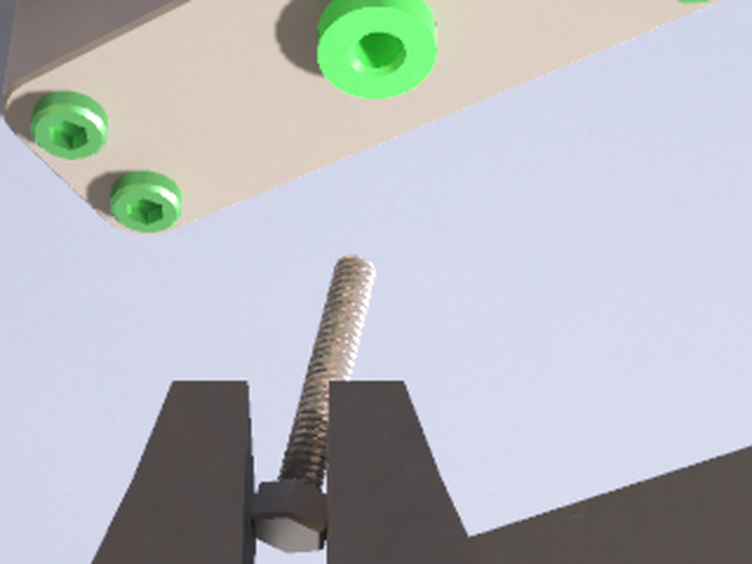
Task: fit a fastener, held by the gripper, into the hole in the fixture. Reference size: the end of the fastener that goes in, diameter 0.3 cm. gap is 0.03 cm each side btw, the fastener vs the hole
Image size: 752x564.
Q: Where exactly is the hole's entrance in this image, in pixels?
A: (377, 54)

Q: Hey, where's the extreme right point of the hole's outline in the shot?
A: (400, 53)

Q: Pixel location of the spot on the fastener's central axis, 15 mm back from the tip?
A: (309, 446)

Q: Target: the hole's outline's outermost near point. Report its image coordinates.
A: (376, 36)

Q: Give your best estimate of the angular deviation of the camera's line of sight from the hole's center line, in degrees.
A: 42

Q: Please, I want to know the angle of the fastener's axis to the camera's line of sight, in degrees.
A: 51

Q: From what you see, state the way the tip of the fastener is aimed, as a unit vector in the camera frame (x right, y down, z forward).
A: [0.21, -0.85, 0.48]

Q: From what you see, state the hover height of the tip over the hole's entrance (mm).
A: 21.2

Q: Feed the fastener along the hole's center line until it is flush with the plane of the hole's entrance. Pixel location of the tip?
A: (351, 53)

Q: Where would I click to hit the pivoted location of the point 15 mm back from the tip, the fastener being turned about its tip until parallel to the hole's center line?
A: (359, 449)

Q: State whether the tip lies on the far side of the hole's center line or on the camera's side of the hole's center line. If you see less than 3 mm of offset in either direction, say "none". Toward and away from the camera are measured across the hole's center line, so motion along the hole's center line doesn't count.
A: none

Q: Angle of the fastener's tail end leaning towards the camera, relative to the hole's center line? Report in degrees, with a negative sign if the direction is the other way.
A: 0

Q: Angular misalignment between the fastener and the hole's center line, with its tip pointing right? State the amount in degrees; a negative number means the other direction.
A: 12

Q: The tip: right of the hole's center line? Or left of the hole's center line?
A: left
